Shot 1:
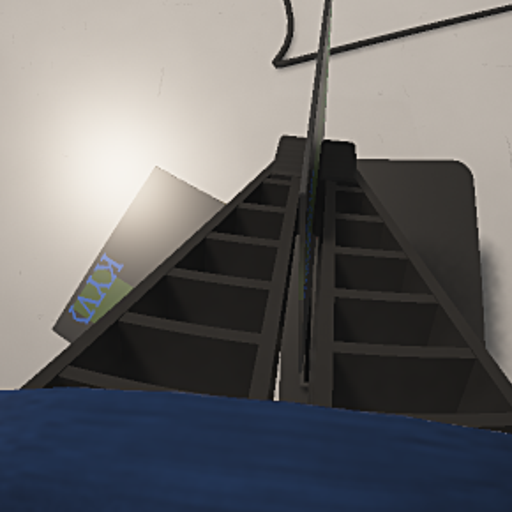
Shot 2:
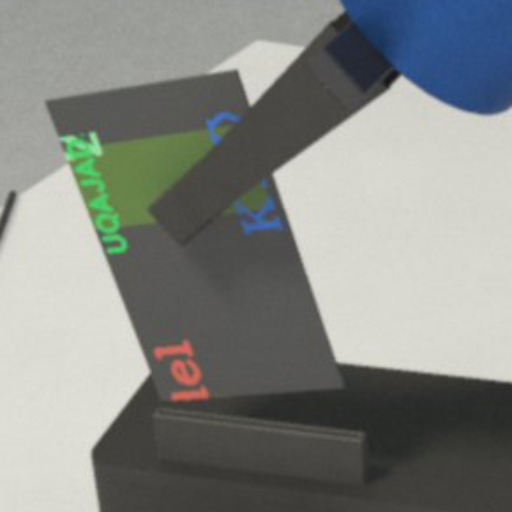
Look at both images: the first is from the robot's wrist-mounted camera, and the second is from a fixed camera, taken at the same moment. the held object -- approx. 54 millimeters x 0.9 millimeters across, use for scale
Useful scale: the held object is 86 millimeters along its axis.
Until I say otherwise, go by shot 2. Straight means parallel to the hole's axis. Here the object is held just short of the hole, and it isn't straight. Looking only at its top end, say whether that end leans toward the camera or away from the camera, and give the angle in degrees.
Away from the camera, 5°
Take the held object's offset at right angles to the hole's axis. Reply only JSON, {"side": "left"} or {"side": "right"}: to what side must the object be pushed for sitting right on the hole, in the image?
{"side": "right"}
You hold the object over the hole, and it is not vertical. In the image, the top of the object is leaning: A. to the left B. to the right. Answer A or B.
A
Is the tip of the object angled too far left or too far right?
Too far right
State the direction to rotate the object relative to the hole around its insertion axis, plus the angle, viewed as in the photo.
counterclockwise, 4°
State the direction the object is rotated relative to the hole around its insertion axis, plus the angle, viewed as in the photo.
clockwise, 4°
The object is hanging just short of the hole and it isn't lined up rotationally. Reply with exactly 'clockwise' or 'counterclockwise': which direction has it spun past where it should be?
clockwise
